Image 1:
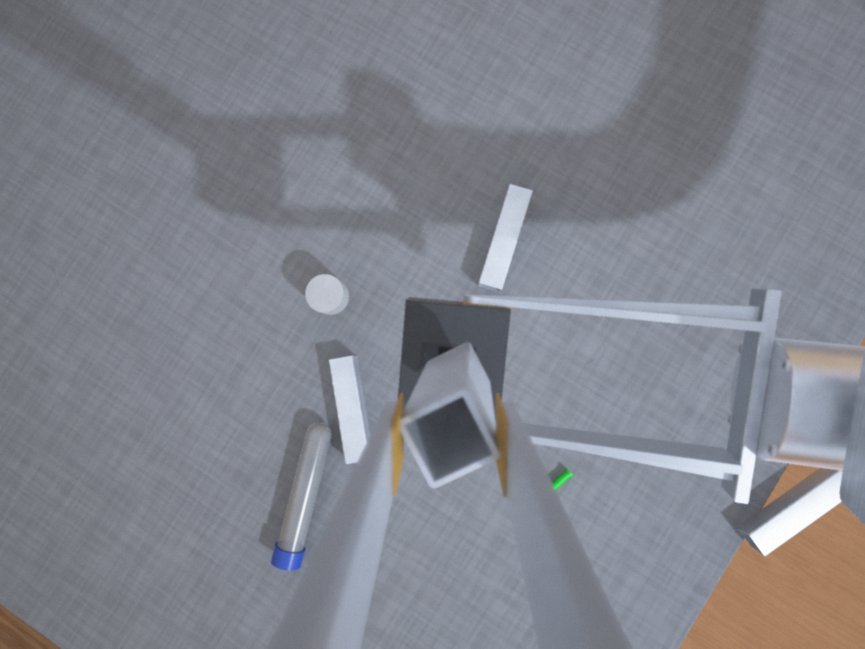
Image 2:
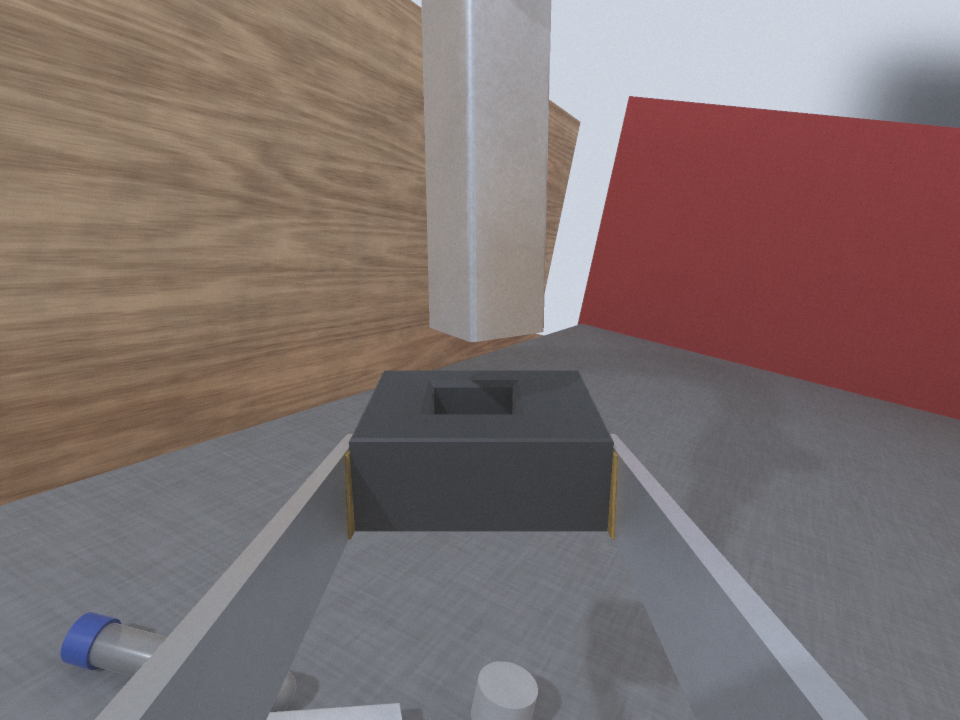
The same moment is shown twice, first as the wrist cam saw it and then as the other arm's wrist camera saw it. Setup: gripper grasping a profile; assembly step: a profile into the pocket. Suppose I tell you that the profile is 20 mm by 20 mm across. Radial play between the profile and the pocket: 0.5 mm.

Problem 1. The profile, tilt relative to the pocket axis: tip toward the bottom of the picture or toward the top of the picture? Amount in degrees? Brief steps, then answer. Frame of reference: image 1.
Tip at [458, 373]
50 mm back along its center line: [453, 404]
If it were straight, that would be at [461, 404]
The difference has a component of 0.1 px toward the top of the picture
At about 3.08 px/mm, that's 0.1 / 3.08 = 0.0 mm
Its tail end leans asin(0.0 / 50) = 0° that way
Final answer: 0 deg

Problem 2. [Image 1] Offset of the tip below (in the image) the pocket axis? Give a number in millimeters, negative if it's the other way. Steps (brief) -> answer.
Tip at [458, 373], pocket at [446, 371]
Gap along the axis ≈ 18.2 mm
Pushed straight in, it lands at [457, 365]
Its miss has a component of 6.1 px toward the top of the picture
Scale that way ≈ 2.23 px/mm
Offset = 6.1 / 2.23 = 2.7 mm
Final answer: -2.7

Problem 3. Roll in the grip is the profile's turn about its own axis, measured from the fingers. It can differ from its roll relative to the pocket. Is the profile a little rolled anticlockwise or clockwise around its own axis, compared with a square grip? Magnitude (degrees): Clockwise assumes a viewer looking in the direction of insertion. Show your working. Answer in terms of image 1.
Across its tip, its midline runs from [436, 384] to [480, 362]
Square in the fingers, that would run from [433, 373] to [482, 373]
So it's rolled about 27° anticlockwise
Final answer: 27 deg anticlockwise

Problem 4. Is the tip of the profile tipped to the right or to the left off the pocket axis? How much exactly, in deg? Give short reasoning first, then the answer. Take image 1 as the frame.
Tip at [458, 373]
50 mm back along its center line: [453, 404]
If it were straight, that would be at [461, 404]
The difference has a component of 7.6 px to the left
At about 3.15 px/mm, that's 7.6 / 3.15 = 2.4 mm
Its tail end leans asin(2.4 / 50) = 3° that way, so its tip points to the right
Final answer: 3 deg right

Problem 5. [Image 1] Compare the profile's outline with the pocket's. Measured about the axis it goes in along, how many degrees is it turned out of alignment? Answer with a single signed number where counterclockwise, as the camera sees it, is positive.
+32 degrees

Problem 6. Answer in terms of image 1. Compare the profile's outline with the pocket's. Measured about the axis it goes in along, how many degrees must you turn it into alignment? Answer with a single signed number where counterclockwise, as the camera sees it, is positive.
-32 degrees

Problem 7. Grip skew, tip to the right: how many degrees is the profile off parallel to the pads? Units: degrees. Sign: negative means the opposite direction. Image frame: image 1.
3
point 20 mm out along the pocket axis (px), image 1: [446, 380]
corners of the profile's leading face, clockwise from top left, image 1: [425, 362], [468, 340], [491, 384], [447, 405]
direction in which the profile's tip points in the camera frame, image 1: [0.07, -0.11, 0.99]
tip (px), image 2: [485, 329]
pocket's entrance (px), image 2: [472, 395]
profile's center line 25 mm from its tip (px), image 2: [485, 218]
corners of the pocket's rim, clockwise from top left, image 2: [433, 381], [512, 381], [517, 411], [426, 411]
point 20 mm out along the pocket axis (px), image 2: [472, 317]
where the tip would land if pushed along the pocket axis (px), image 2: [485, 402]
